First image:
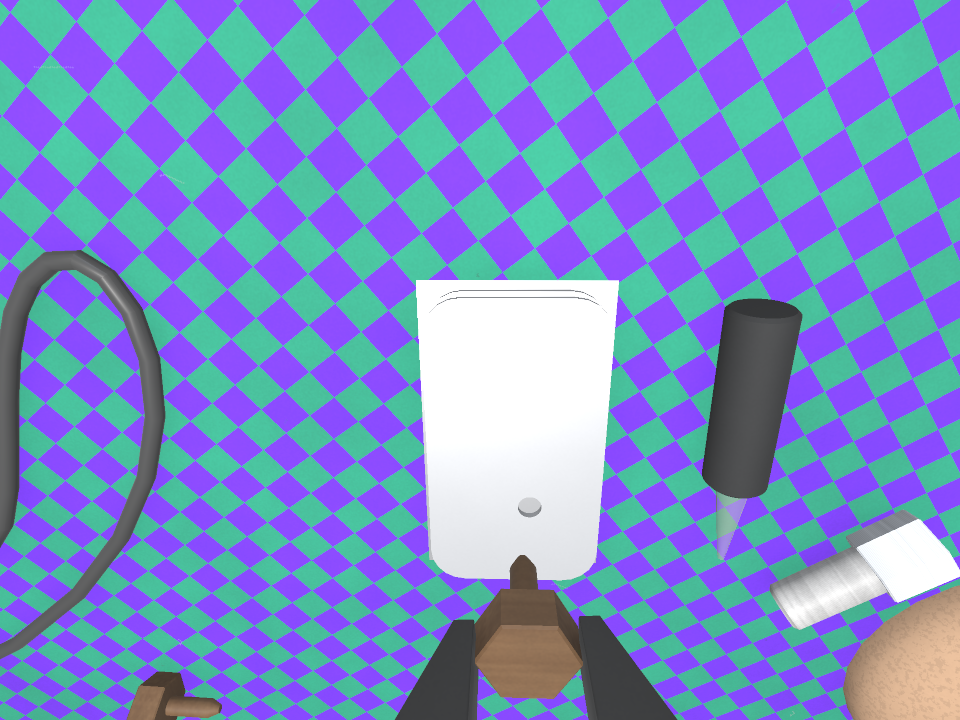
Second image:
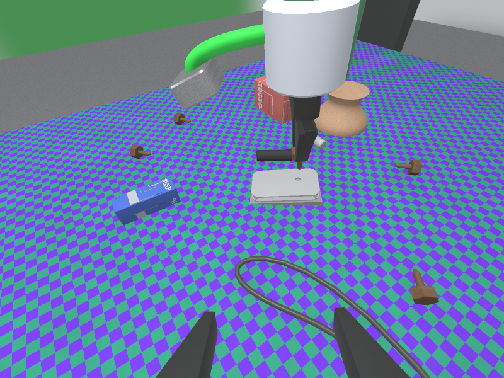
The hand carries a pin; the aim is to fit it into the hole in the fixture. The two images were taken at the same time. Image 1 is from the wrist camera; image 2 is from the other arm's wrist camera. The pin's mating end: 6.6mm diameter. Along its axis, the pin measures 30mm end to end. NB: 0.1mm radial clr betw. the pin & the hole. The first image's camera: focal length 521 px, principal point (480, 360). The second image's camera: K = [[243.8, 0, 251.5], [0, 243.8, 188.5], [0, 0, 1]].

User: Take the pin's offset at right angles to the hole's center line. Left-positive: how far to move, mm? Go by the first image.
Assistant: -3 mm
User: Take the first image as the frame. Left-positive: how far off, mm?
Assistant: 3 mm
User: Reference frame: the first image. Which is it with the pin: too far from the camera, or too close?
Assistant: Too far from the camera, 1 mm.
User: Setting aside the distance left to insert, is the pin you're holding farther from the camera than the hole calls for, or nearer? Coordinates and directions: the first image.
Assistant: Farther
